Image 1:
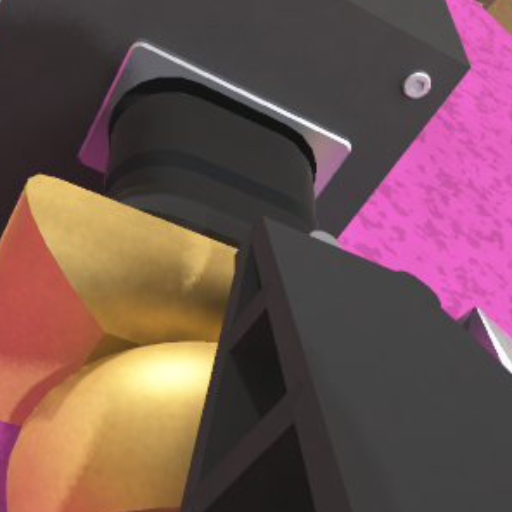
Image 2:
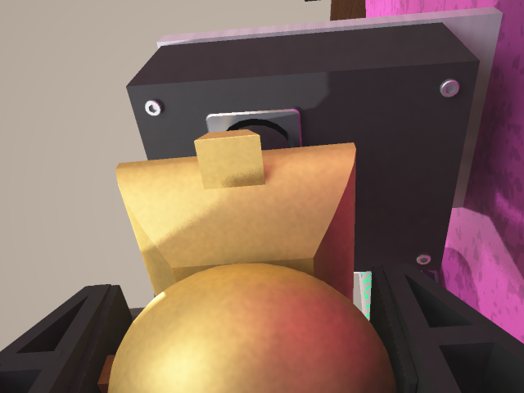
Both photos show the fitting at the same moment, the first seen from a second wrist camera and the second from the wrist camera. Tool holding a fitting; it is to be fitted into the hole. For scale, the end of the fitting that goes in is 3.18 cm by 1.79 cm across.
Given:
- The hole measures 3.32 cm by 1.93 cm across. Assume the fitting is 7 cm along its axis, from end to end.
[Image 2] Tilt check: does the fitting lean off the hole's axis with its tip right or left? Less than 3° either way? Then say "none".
left

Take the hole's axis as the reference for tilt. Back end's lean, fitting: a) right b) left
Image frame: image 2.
a

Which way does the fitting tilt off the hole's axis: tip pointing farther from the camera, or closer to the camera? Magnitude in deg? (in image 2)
3° farther

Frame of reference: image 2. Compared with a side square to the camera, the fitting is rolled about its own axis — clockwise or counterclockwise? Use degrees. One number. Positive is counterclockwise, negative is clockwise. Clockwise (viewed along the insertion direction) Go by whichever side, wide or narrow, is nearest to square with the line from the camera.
7

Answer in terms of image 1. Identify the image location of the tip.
(213, 158)

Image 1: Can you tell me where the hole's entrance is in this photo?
(213, 154)

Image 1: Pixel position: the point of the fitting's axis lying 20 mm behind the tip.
(211, 249)

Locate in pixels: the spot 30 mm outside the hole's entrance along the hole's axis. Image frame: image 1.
(210, 283)

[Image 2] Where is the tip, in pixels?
(259, 179)

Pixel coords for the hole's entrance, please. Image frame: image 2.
(259, 177)

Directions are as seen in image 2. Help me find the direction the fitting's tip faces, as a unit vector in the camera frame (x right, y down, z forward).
[0.01, -0.55, 0.84]

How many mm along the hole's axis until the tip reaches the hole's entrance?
1.1 mm

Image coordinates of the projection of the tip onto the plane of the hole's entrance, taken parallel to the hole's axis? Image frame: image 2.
(259, 177)

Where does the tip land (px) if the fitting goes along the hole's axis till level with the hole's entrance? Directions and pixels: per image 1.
(213, 154)

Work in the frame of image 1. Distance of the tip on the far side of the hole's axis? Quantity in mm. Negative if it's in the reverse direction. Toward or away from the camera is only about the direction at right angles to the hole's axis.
0.0
